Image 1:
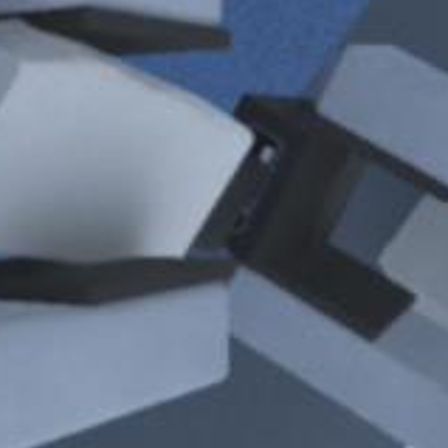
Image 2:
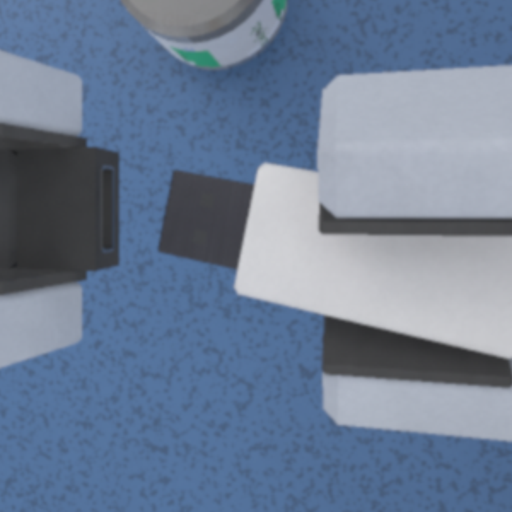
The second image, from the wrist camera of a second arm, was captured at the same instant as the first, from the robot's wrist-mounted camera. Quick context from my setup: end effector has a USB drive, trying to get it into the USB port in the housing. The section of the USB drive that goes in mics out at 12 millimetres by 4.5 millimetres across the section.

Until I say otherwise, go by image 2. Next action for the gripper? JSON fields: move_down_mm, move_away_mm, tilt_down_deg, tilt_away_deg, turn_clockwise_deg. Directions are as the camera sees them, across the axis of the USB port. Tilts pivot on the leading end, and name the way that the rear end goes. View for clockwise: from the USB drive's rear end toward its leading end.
{"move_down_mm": -0.3, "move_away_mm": 4.9, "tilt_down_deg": -11, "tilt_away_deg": 1, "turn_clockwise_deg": -1}
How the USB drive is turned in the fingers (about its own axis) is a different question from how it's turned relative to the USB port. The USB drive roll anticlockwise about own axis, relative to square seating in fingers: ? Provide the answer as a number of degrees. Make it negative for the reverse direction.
-31.8
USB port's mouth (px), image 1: (245, 178)
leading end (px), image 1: (230, 199)
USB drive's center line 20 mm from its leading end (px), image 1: (148, 176)
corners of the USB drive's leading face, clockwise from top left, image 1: (242, 146), (271, 166), (218, 253), (189, 232)
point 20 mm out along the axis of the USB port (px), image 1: (155, 183)
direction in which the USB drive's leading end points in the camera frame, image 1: [0.38, 0.13, 0.91]
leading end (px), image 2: (168, 210)
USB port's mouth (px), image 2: (108, 209)
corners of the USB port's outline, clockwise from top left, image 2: (102, 167), (113, 169), (113, 248), (102, 250)
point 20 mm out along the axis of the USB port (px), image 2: (236, 209)
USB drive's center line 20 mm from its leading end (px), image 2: (309, 239)
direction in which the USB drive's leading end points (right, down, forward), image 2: [-0.92, -0.19, 0.33]
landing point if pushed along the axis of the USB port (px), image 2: (97, 210)
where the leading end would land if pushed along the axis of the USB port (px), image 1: (275, 195)
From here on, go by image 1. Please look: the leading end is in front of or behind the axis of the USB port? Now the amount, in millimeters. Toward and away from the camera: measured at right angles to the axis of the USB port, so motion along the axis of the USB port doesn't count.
4.2 mm in front
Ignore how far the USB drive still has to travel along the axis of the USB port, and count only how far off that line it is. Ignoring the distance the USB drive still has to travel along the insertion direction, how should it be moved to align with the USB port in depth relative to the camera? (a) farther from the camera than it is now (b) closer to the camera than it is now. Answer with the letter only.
a
